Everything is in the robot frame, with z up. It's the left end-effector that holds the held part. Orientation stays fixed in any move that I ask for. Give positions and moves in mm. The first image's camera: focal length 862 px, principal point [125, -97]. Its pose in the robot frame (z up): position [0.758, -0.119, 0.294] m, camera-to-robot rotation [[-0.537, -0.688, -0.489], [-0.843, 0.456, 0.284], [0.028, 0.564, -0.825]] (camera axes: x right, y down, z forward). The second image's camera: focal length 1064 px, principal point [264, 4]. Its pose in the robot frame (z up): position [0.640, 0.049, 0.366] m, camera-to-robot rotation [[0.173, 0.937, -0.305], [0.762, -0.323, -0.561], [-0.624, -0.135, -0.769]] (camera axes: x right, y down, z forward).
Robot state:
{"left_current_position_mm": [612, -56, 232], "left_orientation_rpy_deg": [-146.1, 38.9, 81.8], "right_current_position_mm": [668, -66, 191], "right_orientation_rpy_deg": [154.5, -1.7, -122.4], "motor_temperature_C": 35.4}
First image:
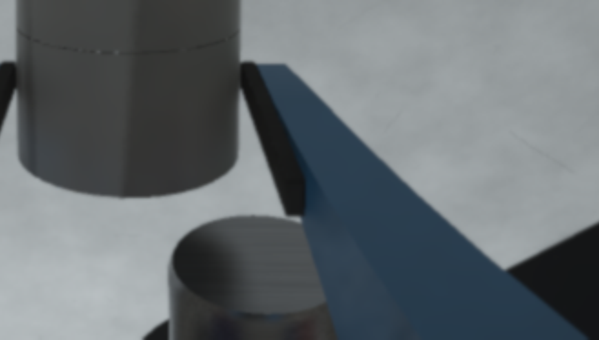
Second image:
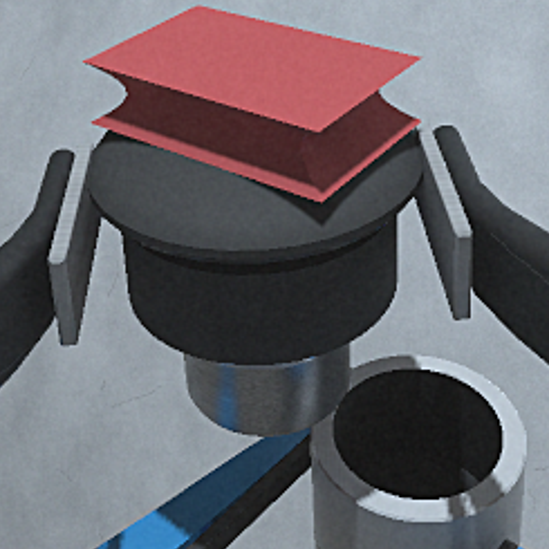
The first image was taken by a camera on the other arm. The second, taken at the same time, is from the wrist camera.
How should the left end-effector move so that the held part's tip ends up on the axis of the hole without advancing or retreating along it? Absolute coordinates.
[617, -35, 218]

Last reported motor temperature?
35.4 C
